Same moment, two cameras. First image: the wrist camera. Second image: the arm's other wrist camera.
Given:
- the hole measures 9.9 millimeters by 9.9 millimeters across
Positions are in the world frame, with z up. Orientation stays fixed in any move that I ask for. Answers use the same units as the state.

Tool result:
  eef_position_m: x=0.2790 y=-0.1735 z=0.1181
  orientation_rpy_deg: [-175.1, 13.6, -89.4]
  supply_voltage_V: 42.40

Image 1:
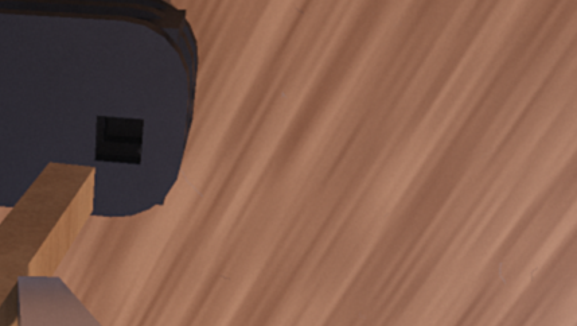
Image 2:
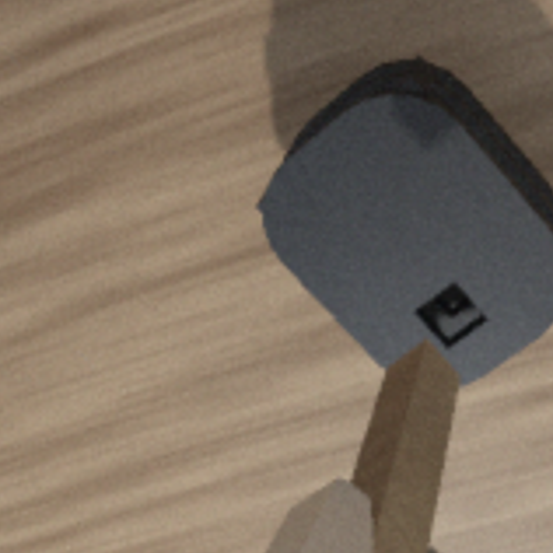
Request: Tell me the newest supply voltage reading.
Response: 42.40 V
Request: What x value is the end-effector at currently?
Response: 0.2790
